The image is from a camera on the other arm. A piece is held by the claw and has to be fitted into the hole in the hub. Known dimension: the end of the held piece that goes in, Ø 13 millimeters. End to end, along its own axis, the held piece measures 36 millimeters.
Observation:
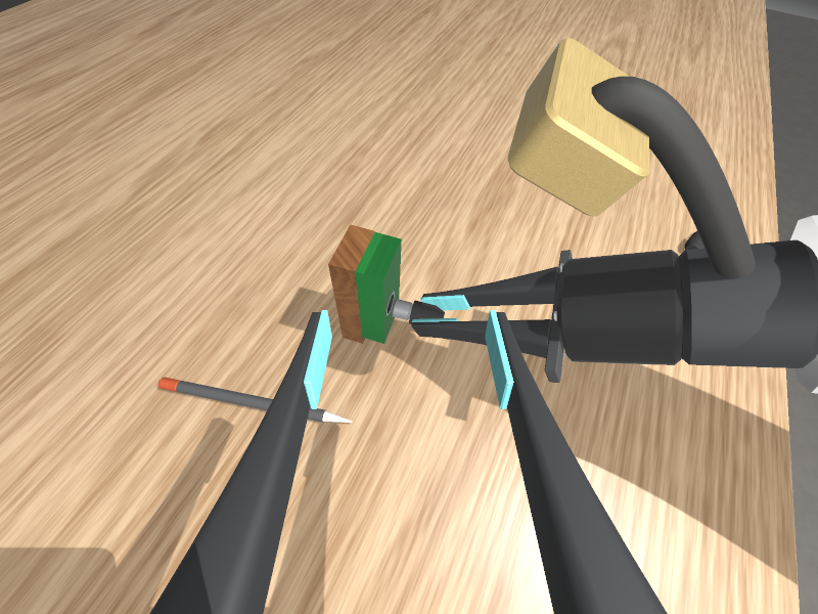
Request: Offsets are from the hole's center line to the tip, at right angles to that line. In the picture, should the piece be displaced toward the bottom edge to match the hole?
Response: No
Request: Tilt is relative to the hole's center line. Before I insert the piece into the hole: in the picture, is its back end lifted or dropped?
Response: Lifted
